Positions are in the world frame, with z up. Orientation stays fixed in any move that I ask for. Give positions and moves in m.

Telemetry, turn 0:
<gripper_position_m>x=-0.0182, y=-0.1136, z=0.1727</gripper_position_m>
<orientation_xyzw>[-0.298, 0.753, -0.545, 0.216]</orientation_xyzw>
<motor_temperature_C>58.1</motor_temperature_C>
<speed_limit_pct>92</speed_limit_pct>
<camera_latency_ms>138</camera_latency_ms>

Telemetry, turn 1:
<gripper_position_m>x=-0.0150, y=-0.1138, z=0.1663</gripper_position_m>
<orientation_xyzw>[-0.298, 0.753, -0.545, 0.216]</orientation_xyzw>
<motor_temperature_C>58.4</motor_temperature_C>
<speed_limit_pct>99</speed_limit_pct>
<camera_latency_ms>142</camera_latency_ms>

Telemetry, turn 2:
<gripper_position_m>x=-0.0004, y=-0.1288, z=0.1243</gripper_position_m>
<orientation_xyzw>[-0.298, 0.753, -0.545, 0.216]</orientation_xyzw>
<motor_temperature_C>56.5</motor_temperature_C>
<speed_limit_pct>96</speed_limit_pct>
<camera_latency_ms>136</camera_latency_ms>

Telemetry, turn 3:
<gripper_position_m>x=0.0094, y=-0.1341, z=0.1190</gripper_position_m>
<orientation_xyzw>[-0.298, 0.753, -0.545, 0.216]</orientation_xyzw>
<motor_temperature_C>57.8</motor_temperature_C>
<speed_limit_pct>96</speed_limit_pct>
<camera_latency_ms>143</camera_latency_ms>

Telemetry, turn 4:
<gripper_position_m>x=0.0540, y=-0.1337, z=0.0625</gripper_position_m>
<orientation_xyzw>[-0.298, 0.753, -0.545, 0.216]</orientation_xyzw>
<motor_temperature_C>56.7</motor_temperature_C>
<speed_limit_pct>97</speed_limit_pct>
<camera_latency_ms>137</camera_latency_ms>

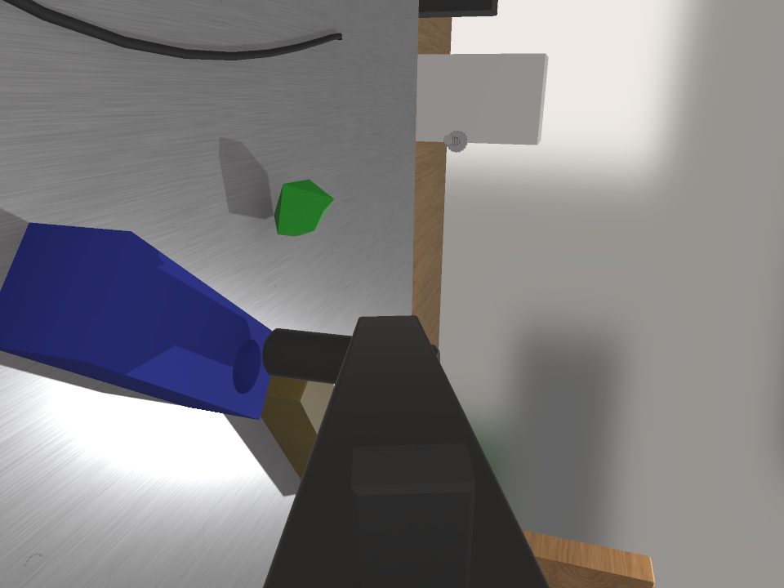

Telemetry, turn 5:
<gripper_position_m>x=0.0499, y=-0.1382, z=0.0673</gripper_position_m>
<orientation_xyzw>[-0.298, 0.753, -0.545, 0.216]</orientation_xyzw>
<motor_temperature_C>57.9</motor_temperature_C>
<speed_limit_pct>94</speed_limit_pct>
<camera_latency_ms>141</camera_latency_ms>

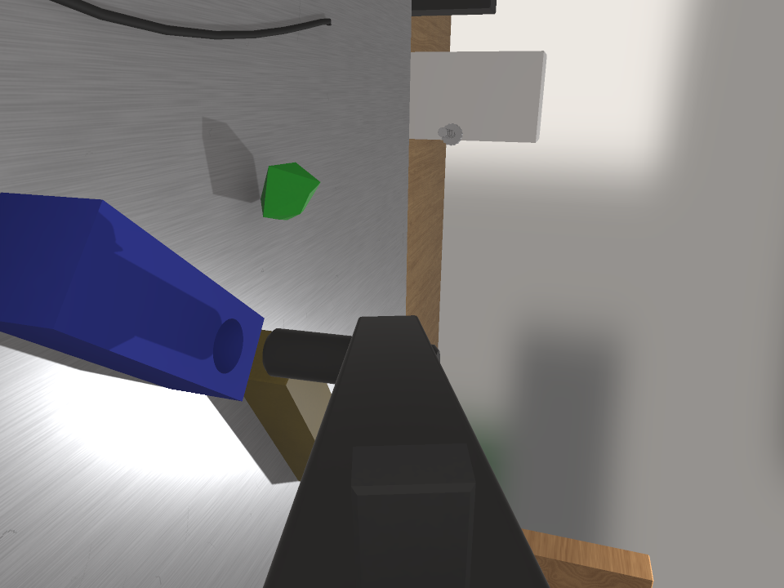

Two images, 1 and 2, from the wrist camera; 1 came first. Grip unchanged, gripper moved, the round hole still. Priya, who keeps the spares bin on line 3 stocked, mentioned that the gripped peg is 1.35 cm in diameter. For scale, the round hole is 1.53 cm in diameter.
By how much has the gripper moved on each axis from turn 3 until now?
x=0.0405, y=-0.0041, z=-0.0517
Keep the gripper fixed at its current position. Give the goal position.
x=0.0499, y=-0.1382, z=0.0673
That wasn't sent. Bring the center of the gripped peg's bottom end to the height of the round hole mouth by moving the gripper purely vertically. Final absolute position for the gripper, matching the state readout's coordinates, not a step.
x=0.0499, y=-0.1382, z=0.0570
